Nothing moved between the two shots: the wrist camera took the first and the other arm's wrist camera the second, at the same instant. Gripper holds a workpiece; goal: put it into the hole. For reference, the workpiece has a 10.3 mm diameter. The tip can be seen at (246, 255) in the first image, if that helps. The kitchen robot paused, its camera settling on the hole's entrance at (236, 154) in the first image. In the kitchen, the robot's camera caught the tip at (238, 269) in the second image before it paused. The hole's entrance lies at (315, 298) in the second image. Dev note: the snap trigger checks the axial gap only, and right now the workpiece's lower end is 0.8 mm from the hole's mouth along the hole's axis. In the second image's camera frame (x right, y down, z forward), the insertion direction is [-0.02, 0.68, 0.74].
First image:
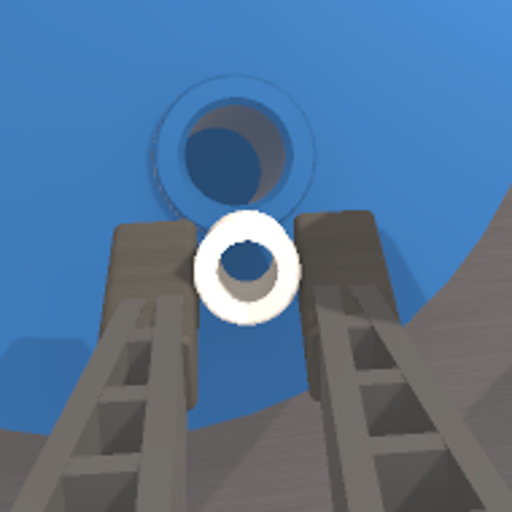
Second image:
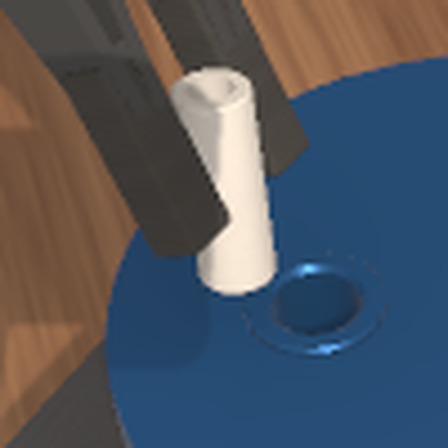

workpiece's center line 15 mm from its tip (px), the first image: (246, 263)
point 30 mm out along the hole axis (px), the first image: (266, 127)
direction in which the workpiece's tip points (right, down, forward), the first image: [-0.07, 0.07, 0.99]
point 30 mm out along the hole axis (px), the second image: (294, 126)
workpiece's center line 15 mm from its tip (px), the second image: (224, 178)
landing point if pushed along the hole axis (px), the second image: (238, 274)
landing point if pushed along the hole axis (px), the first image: (245, 255)
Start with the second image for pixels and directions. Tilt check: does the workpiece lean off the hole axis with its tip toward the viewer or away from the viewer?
toward
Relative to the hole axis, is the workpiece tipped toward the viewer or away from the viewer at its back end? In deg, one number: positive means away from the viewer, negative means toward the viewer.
7
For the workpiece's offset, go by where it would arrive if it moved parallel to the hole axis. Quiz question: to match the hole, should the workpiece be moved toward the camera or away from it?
Toward it
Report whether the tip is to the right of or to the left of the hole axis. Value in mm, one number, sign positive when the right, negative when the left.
-9.6
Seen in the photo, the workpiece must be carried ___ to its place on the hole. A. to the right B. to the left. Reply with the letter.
A
